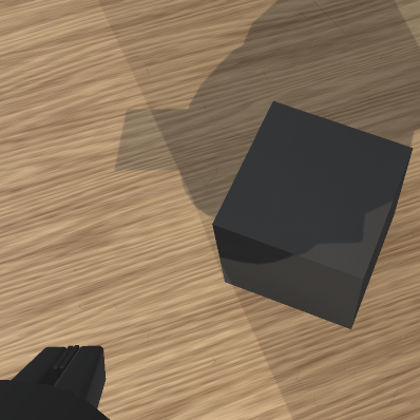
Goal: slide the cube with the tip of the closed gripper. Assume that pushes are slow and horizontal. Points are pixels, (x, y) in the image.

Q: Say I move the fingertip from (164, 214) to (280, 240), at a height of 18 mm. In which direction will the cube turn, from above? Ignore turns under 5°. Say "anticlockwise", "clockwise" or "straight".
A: anticlockwise
